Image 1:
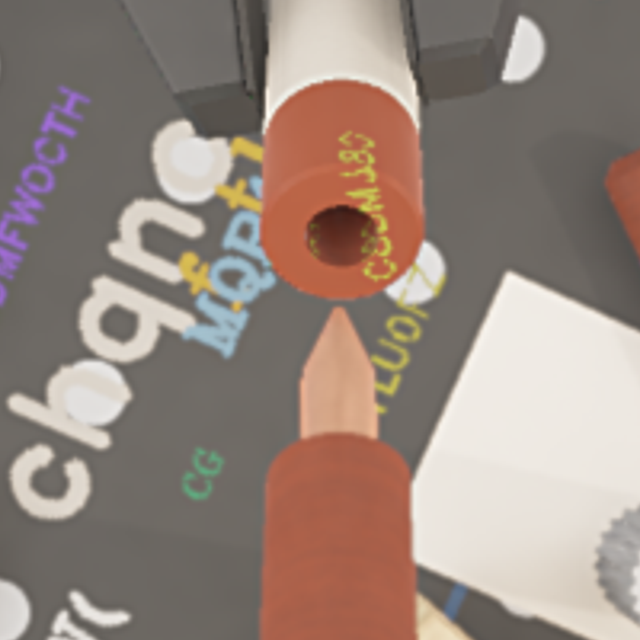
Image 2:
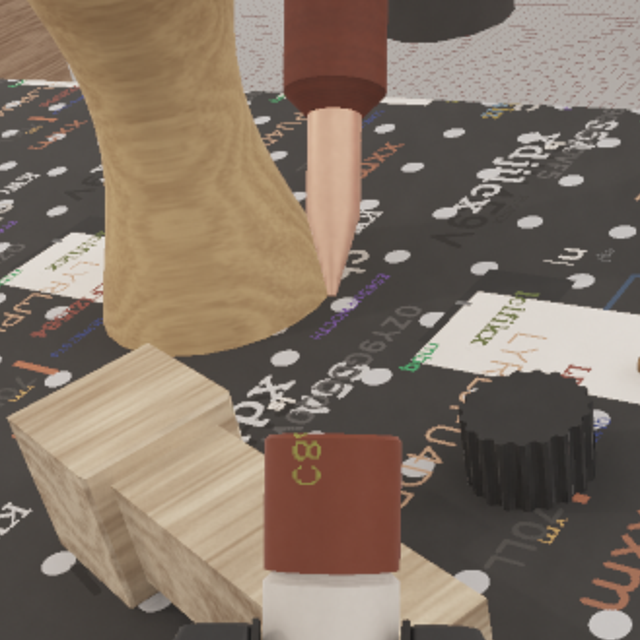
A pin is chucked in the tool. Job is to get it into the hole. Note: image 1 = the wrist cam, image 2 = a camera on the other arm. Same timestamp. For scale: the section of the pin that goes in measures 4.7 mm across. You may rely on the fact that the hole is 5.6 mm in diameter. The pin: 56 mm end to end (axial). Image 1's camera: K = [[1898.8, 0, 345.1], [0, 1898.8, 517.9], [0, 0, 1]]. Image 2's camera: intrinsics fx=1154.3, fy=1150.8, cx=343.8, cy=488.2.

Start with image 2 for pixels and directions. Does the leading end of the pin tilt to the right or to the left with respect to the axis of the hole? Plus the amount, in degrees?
0°
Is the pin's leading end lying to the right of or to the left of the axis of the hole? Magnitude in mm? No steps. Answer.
0 mm
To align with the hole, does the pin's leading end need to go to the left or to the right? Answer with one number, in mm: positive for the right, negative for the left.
0
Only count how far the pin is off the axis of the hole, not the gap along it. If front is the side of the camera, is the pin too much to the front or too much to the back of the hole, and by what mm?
Too much to the front, 3 mm.
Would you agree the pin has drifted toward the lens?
Yes
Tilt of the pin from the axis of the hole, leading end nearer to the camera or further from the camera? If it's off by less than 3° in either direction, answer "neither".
neither
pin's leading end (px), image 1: [338, 310]
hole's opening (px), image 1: [341, 236]
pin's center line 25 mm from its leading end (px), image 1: [339, 572]
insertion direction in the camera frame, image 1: [0.00, -0.69, 0.72]
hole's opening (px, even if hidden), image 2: [333, 436]
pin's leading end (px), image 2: [332, 295]
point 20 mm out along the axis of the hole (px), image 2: [336, 212]
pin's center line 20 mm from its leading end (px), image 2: [335, 65]
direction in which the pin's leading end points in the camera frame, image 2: [-0.01, 1.00, 0.01]
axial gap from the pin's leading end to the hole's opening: 12 mm
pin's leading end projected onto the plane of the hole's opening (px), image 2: [330, 435]
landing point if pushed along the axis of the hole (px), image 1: [338, 207]
